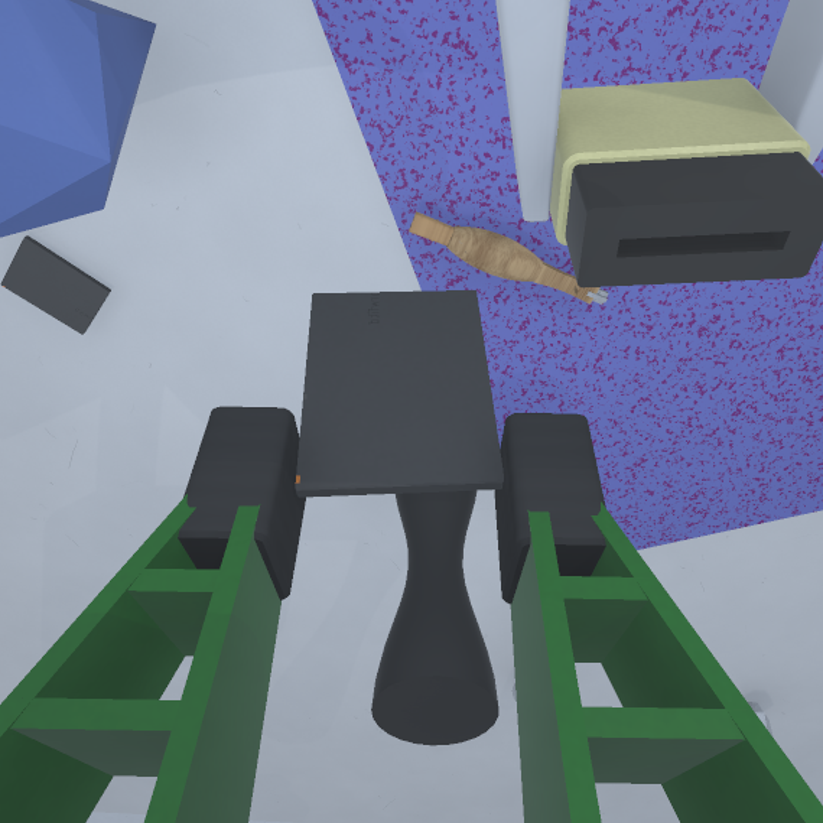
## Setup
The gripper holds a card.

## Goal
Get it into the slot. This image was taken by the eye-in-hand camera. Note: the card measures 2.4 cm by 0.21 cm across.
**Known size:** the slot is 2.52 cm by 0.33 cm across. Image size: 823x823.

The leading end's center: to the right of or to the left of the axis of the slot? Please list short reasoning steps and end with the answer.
Leading end at (395, 295), slot at (701, 244)
Gap along the axis ≈ 8.5 mm
Pushed straight in, it lands at (397, 262)
Its miss has a component of 300.8 px to the left
Scale that way ≈ 6.63 px/mm
Offset = 300.8 / 6.63 = 45.4 mm
Answer: Left
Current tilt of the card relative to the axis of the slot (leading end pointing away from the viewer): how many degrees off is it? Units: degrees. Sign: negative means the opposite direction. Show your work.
Leading end at (395, 295)
30 mm back along its center line: (400, 474)
If it were straight, that would be at (381, 459)
The difference has a component of 22.4 px away from the viewer
At about 5.8 px/mm, that's 22.4 / 5.8 = 3.9 mm
Its tail end leans asin(3.9 / 30) = 7° that way, so its leading end points toward the viewer
Answer: -7
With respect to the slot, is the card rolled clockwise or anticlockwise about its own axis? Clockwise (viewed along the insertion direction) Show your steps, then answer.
Across its leading end, its midline runs from (313, 297) to (475, 294)
Matched to the slot, that would run from (314, 302) to (476, 289)
So it's rolled about 5° clockwise
Answer: Clockwise
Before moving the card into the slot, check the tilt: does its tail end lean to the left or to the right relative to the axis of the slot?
Right
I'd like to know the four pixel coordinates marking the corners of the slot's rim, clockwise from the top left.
(619, 239), (790, 231), (782, 249), (616, 257)
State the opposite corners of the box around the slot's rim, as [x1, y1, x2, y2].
[616, 231, 790, 257]
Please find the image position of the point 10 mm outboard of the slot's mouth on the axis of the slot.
(722, 284)
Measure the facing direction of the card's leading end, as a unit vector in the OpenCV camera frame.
[-0.06, -0.80, 0.60]
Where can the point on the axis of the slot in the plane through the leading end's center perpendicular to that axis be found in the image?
(719, 277)
